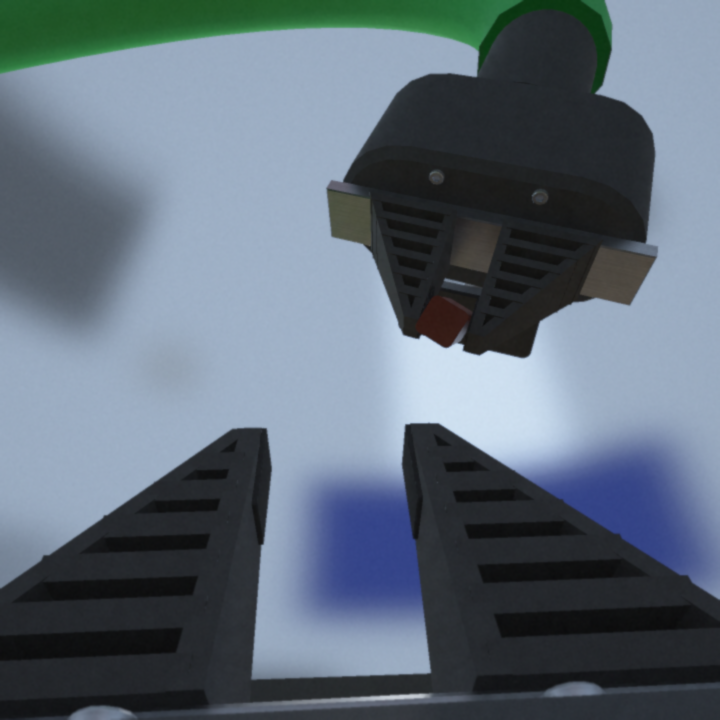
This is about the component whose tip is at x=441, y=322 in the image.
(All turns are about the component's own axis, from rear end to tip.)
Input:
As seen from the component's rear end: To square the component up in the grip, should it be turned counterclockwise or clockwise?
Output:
clockwise
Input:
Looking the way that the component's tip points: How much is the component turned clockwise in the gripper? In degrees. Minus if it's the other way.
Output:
-17
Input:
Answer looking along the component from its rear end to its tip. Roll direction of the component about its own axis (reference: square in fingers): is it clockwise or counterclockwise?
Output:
counterclockwise
